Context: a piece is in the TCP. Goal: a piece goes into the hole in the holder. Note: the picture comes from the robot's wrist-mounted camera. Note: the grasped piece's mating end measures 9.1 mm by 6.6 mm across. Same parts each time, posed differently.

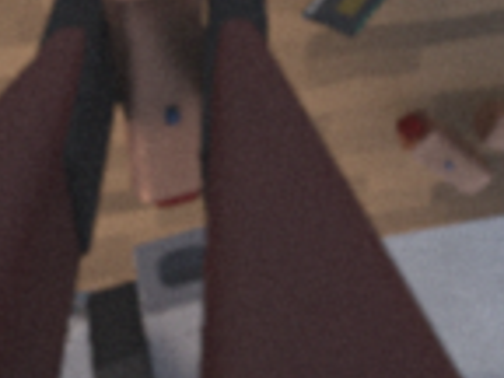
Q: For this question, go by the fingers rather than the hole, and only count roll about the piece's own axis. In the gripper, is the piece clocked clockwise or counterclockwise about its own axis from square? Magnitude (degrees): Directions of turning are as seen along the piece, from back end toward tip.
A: Counterclockwise, 15.4°
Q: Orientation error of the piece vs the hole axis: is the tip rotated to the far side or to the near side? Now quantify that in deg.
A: Near side, 0.1°
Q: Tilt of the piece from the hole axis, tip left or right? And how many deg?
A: Left, 0.4°
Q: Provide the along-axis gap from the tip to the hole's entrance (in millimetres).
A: 18.1 mm

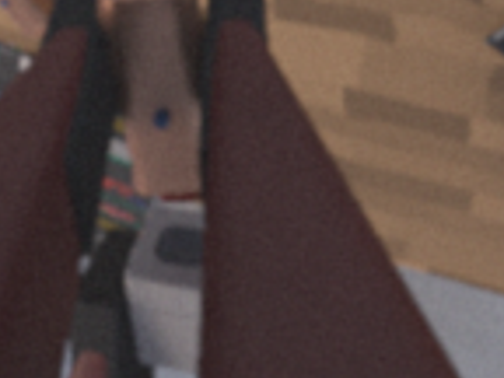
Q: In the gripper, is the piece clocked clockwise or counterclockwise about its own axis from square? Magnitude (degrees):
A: 0.0°
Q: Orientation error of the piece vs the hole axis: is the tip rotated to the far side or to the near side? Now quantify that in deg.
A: Near side, 0.9°
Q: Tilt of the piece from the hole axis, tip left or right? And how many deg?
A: Right, 2.4°
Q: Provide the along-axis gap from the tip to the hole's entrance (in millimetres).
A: 10.4 mm

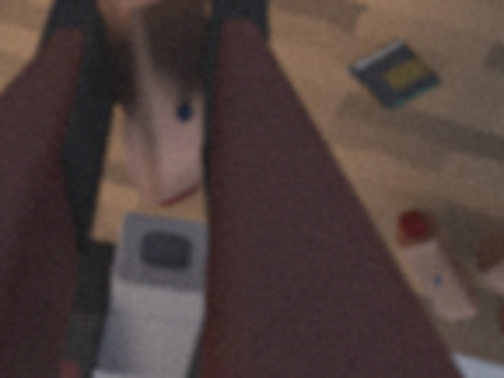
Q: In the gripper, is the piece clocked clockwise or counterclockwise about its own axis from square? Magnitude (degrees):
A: Counterclockwise, 31.4°
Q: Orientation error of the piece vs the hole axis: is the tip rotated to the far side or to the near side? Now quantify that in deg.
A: Far side, 5.1°
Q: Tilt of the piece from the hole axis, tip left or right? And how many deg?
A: Right, 15.2°
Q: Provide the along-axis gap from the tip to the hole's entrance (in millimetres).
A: 14.6 mm

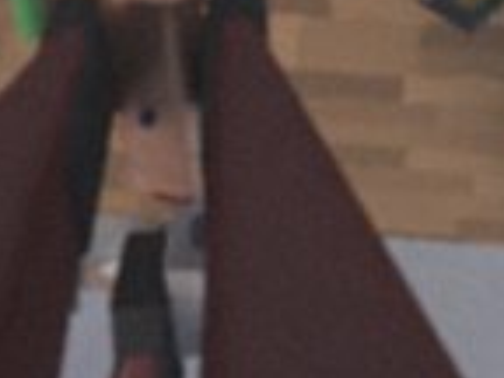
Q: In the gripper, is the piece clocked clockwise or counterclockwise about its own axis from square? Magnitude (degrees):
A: Clockwise, 16.8°
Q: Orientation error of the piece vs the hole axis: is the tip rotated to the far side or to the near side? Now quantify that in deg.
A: 0.0°
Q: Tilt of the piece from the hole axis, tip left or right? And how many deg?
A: 0.0°
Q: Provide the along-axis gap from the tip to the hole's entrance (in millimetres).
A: 9.2 mm

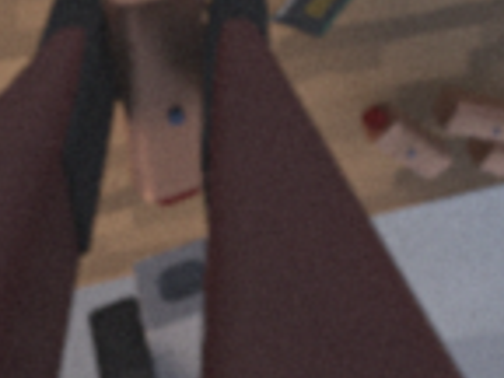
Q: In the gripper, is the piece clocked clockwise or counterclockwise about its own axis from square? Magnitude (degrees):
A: Counterclockwise, 19.6°
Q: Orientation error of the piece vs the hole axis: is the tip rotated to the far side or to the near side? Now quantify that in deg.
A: 0.0°
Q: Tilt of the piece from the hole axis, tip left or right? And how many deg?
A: 0.0°
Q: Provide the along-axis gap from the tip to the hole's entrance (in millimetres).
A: 28.0 mm

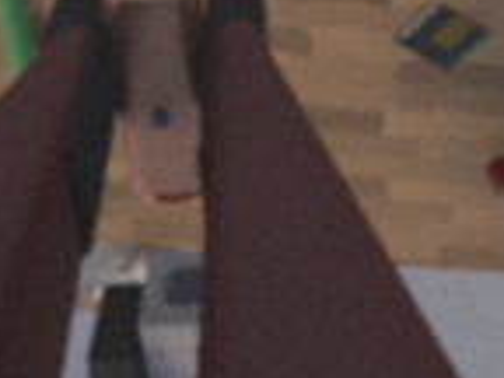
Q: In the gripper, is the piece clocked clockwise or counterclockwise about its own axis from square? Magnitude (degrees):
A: 0.0°
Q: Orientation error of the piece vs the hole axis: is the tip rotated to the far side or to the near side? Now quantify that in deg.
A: 0.0°
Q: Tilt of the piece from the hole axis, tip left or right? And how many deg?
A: 0.0°
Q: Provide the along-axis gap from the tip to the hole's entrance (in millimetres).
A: 26.5 mm

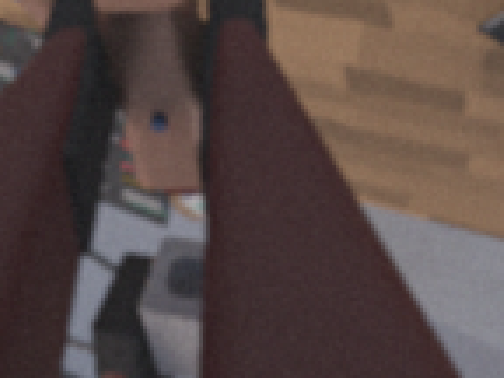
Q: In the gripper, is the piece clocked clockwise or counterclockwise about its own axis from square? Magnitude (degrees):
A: Clockwise, 5.0°
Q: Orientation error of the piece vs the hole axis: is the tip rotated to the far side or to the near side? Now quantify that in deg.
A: Near side, 2.2°
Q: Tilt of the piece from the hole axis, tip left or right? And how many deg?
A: Right, 0.3°
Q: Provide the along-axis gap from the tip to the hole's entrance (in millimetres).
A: 27.0 mm

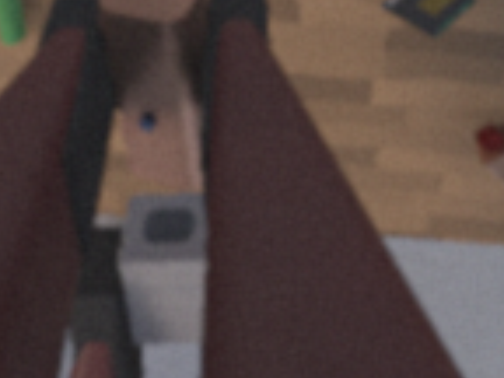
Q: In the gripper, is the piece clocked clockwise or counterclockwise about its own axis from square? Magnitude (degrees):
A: Clockwise, 18.3°
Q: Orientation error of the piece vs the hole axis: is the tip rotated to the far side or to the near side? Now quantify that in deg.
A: Far side, 7.1°
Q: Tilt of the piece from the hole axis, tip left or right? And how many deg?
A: Right, 1.0°
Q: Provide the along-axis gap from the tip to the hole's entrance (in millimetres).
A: 16.2 mm
